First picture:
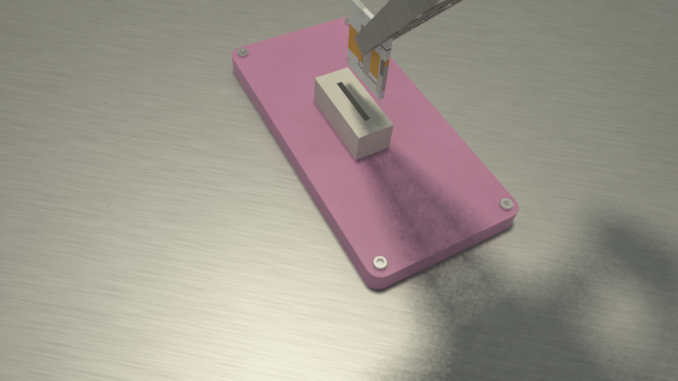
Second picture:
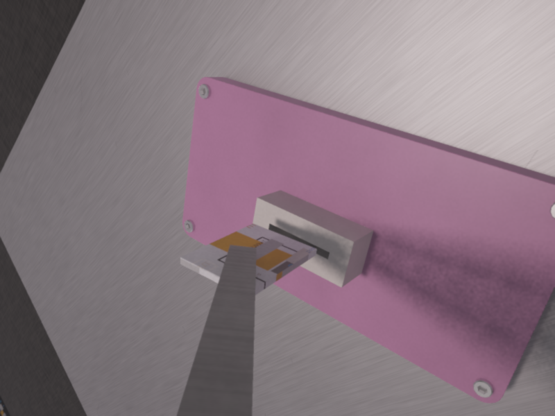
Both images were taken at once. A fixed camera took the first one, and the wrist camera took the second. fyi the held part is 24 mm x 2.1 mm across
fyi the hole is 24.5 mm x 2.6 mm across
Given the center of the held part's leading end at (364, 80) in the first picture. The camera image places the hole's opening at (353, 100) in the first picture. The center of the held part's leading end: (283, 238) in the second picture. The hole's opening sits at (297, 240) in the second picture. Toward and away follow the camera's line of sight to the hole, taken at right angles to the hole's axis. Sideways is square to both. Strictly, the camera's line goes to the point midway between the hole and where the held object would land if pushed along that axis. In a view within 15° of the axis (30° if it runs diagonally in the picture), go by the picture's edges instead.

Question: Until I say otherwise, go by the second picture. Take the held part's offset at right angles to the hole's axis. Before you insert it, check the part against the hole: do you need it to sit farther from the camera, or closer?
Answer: Farther

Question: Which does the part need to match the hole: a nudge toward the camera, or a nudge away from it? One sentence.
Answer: It needs a nudge away from the camera.

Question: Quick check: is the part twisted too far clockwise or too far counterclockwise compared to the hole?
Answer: counterclockwise

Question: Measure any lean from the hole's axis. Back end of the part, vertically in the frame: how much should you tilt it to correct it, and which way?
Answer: 3°, up

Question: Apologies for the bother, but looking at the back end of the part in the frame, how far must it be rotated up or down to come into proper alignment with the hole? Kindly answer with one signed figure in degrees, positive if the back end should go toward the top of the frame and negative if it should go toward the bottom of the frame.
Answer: +3°
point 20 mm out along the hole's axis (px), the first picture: (357, 63)
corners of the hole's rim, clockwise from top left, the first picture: (336, 83), (341, 81), (370, 119), (365, 121)
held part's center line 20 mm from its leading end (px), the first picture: (368, 42)
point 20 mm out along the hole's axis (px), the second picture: (260, 258)
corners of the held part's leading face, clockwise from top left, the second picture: (253, 223), (317, 248), (316, 254), (253, 229)
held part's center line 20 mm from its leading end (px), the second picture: (242, 261)
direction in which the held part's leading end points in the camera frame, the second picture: [0.58, -0.26, 0.77]
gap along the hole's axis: 10 mm
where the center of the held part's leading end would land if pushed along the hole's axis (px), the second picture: (301, 230)
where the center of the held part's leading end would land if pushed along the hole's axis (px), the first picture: (362, 98)

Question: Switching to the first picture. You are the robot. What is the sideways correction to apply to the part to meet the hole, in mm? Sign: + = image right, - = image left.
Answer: -4 mm

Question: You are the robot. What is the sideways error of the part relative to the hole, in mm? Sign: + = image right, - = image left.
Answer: +4 mm
